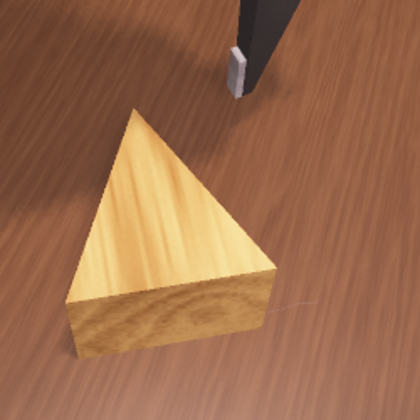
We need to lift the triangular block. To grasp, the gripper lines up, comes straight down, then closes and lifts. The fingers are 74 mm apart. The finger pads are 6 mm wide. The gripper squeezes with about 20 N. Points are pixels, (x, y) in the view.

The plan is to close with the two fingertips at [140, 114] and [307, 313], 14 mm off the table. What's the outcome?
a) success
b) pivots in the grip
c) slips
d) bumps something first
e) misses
e
